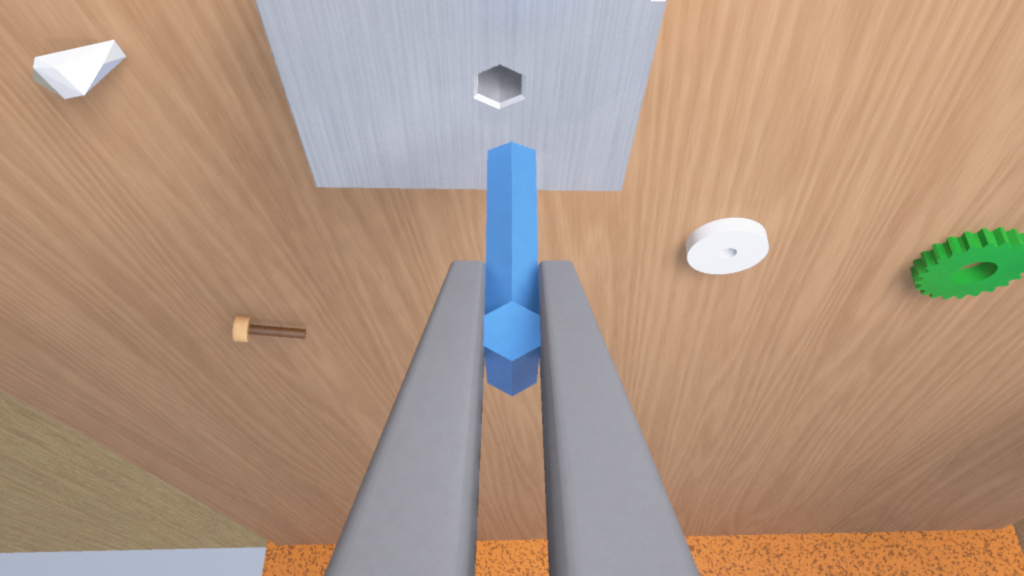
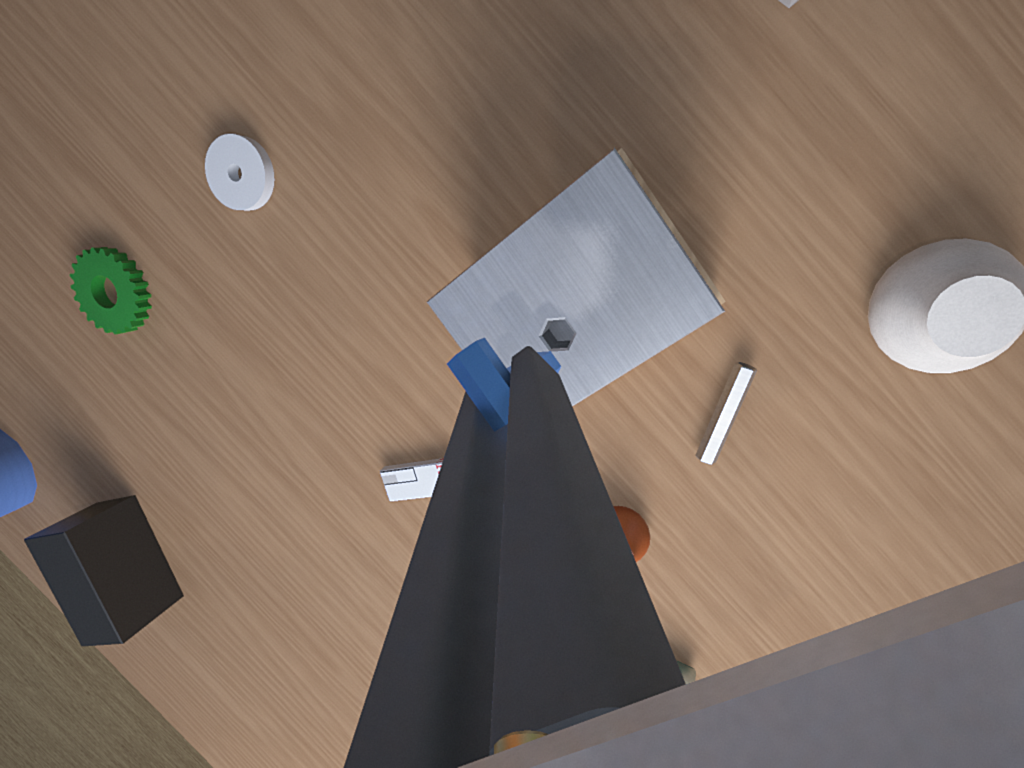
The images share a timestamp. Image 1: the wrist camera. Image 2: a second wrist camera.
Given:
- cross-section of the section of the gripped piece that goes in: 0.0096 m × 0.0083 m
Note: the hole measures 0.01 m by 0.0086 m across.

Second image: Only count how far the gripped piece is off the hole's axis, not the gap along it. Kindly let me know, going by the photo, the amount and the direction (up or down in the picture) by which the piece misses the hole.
Down, 4.4 mm

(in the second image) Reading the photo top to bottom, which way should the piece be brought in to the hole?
Toward the top

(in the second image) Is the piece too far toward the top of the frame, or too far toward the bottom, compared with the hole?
Too far toward the bottom

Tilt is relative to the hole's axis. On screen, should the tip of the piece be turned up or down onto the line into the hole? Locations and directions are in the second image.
up

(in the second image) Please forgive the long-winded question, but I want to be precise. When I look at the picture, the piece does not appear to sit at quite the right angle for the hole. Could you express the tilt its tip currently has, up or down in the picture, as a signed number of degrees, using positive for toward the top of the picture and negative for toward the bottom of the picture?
-3.8°

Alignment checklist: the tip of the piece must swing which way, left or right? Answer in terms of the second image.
left
